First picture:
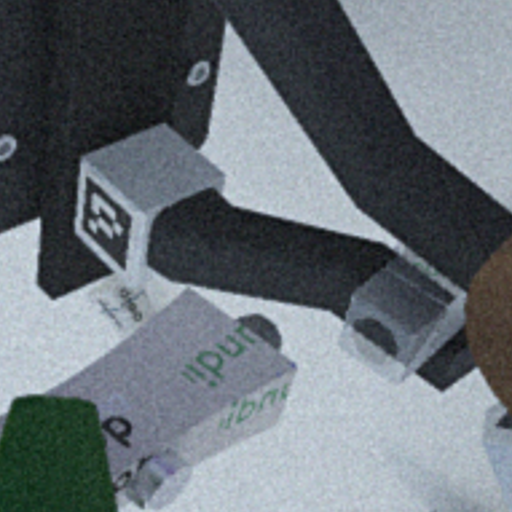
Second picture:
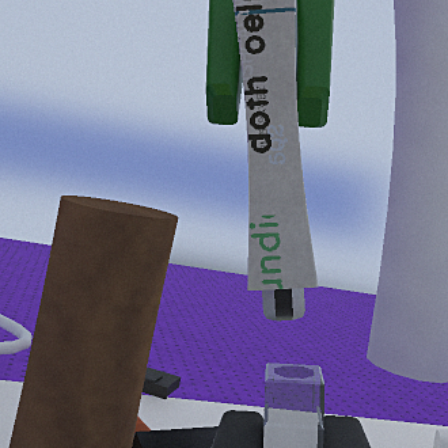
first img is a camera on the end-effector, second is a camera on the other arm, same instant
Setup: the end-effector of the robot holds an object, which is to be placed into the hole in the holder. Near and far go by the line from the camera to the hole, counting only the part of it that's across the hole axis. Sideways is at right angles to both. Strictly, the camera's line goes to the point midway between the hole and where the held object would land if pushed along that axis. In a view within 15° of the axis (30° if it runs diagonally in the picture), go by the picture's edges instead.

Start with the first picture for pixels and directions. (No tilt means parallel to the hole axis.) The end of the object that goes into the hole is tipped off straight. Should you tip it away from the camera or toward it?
toward
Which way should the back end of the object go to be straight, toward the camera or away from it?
Away from the camera, by 5°.
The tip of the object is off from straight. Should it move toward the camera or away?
toward
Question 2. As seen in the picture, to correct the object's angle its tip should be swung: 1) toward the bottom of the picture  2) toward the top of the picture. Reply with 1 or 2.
2
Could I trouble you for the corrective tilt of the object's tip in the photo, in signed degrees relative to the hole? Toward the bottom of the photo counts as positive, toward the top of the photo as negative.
-2°
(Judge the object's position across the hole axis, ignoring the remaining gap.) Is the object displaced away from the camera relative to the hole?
Yes
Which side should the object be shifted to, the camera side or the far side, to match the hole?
The camera side, 2 mm.
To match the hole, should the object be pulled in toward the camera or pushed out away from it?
Pulled in
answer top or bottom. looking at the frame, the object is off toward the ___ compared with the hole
top
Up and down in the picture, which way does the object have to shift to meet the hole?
Down
